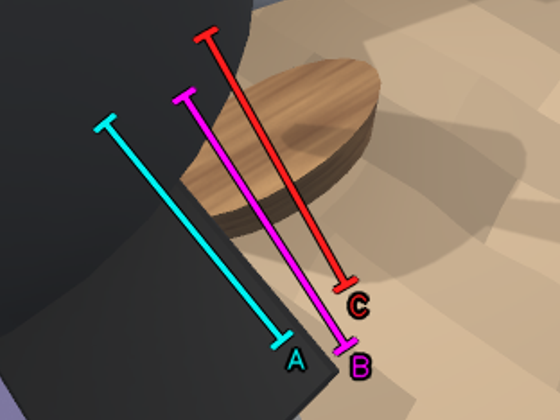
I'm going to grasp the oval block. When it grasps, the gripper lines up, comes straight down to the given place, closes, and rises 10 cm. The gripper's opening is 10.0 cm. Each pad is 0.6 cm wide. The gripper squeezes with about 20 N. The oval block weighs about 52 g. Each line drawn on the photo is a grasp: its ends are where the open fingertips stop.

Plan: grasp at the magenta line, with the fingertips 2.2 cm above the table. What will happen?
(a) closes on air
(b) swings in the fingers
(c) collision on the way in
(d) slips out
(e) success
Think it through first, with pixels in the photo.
Open fingertips: (184, 95) and (345, 346)
Way in: clear.
The fingers overlap it by 1.6 cm from their tips.
Width at the pads: 3.2 cm
Once gripped, the pads press on it about 10° from head-on.
Weight: about 52 g
Center of mass: (274, 153), 1.5 cm horizontally from the middle of where it's gripped
The pads can hold that.
Answer: e
